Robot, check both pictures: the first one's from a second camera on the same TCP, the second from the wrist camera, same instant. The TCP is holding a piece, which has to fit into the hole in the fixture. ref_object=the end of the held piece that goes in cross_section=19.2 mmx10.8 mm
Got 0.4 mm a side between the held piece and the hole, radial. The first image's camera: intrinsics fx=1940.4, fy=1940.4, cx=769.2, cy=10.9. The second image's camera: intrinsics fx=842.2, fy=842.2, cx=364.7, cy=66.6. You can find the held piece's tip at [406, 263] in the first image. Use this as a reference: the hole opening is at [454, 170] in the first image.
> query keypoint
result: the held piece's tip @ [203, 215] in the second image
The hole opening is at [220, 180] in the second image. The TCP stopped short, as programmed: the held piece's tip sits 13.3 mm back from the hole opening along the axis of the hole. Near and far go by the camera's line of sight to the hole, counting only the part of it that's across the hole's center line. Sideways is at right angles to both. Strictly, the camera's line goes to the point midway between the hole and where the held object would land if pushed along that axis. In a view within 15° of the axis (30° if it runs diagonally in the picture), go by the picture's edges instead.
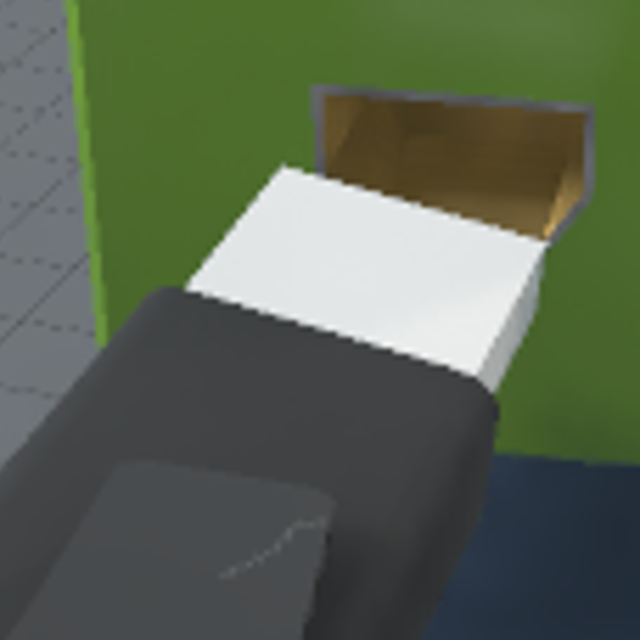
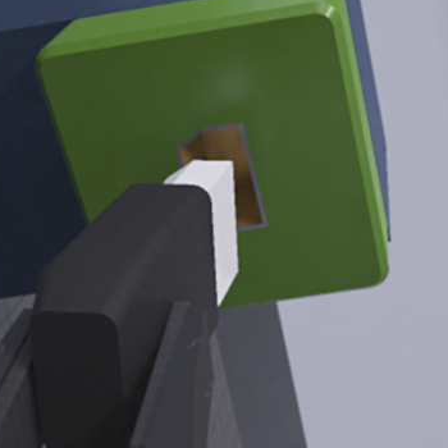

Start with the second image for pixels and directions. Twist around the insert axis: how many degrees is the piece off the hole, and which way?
9°, clockwise
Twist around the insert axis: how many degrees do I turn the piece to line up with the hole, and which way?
9°, counterclockwise
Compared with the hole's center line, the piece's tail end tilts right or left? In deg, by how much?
left, 8 deg
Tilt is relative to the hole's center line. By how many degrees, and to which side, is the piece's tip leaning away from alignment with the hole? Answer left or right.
8 degrees, right
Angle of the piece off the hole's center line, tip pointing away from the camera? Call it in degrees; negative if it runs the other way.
5
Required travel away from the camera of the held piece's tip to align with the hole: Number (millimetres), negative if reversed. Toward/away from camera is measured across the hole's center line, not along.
0.4
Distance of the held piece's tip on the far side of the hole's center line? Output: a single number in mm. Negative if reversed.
-0.4
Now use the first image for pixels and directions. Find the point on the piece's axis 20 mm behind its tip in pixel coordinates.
[289, 447]
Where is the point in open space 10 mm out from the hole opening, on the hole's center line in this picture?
[427, 235]
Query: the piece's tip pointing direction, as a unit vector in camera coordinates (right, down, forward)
[0.20, -0.45, 0.87]
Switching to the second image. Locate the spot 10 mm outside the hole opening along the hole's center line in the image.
[210, 209]
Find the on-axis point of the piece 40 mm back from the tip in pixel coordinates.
[107, 346]
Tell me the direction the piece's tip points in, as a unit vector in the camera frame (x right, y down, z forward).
[0.10, -0.22, 0.97]
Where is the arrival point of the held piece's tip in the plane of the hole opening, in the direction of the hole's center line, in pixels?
[217, 177]
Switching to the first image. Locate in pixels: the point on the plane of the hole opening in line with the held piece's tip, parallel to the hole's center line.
[444, 174]
